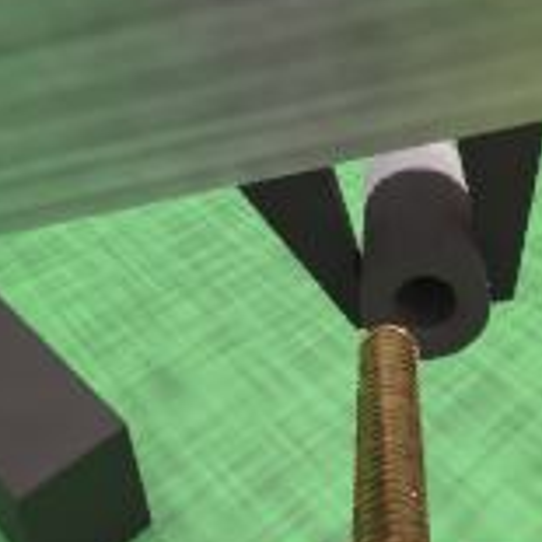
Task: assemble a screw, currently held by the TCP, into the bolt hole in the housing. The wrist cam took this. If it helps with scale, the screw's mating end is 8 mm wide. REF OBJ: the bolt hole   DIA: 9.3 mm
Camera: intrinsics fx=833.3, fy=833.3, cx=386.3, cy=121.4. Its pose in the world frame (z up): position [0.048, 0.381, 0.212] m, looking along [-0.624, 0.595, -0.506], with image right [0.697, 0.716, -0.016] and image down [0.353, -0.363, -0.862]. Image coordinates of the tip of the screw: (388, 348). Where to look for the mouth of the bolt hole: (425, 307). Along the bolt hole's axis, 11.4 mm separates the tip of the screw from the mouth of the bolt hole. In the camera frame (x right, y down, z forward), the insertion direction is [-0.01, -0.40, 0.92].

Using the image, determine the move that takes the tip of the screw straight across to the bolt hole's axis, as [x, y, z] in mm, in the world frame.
[4.0, 3.9, -1.9]

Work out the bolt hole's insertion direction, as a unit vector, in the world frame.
[-0.72, 0.69, -0.12]

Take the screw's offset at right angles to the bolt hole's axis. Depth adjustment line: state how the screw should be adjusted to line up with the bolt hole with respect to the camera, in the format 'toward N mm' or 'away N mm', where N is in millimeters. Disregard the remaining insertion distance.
away 2.1 mm

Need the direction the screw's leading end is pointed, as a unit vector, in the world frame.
[-0.72, 0.69, -0.12]

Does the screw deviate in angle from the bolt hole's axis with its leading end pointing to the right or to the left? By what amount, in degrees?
0°

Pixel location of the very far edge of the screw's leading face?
(389, 371)

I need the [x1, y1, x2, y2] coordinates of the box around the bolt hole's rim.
[394, 280, 457, 333]

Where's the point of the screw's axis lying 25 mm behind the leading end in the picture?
(390, 502)

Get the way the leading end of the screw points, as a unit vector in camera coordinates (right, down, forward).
[-0.01, -0.40, 0.92]

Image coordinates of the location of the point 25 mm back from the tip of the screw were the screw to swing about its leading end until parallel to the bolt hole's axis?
(390, 502)

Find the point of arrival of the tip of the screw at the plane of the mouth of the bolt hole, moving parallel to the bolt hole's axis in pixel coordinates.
(387, 297)

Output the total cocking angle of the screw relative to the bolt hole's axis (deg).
0°
